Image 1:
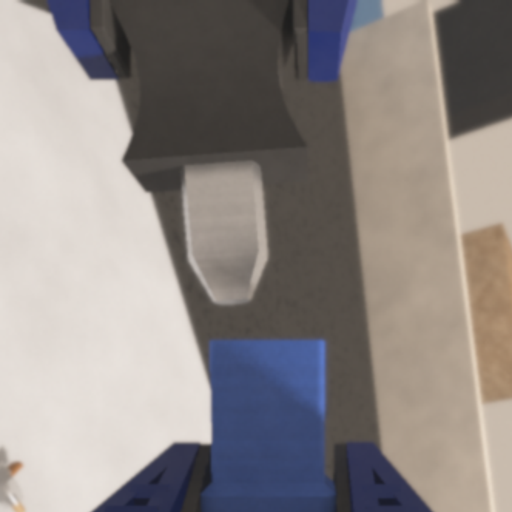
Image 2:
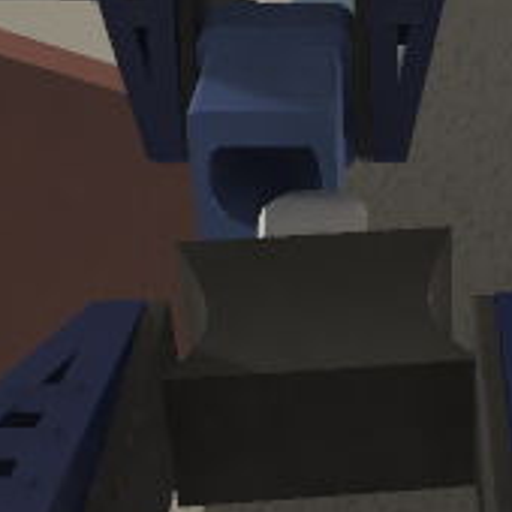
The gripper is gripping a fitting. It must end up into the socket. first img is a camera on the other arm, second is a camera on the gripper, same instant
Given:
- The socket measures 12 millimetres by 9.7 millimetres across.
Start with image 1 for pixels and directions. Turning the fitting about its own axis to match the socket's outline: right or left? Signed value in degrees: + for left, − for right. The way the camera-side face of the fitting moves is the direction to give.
+1

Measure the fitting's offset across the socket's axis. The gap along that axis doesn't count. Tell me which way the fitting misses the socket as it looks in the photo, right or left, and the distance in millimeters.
Left, 5.4 millimeters

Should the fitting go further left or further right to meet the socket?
right

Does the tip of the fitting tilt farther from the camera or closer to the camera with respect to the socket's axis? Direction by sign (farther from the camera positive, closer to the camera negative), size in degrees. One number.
-1
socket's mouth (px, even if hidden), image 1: [270, 345]
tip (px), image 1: [232, 301]
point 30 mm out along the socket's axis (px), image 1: [269, 124]
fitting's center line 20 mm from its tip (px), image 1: [219, 154]
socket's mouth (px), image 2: [265, 179]
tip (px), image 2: [312, 203]
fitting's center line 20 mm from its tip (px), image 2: [319, 308]
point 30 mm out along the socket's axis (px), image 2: [236, 337]
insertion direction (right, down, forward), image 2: [-0.02, -0.59, 0.81]
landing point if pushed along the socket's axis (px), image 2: [315, 176]
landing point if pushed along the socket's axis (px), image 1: [232, 345]

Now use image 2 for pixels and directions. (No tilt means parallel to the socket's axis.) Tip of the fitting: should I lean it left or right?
Right.

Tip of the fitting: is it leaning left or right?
Left.
